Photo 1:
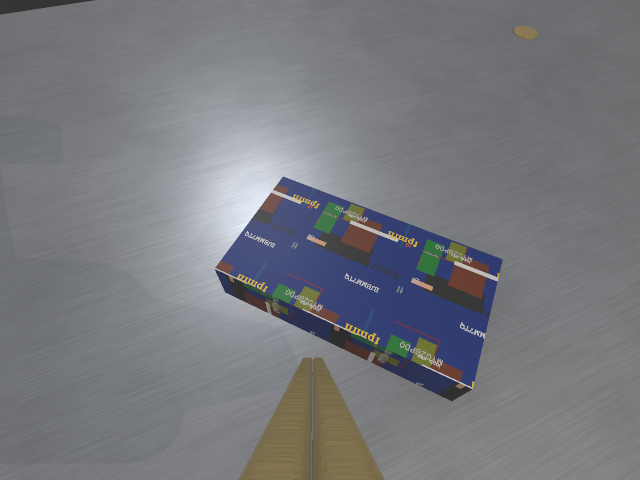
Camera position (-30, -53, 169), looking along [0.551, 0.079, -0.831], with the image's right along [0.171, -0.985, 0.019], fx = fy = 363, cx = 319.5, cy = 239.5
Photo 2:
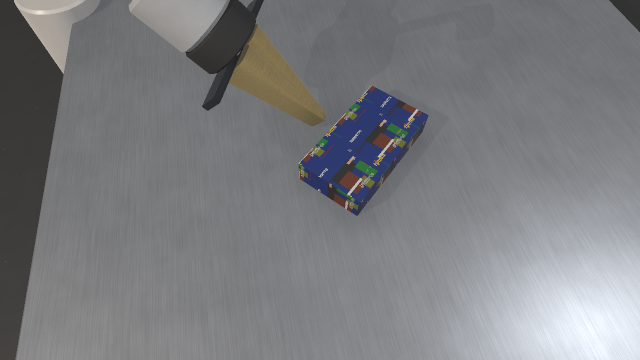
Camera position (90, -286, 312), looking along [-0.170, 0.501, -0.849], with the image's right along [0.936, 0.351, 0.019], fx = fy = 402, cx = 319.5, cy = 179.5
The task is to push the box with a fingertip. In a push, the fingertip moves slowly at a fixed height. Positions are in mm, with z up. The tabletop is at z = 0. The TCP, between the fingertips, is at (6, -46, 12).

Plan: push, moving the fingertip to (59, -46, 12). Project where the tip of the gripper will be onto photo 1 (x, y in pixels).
(332, 267)

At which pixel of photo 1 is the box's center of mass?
(358, 276)

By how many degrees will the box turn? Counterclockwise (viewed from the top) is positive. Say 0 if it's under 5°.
-22
